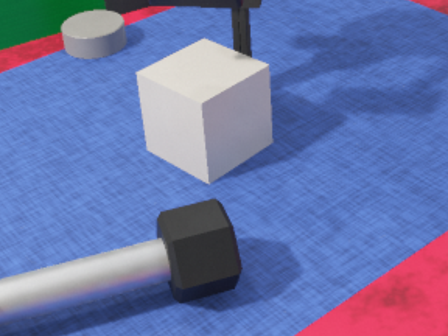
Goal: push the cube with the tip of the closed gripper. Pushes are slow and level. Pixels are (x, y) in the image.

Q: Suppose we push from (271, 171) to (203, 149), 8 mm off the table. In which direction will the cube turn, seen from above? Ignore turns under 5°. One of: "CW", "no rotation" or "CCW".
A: CW
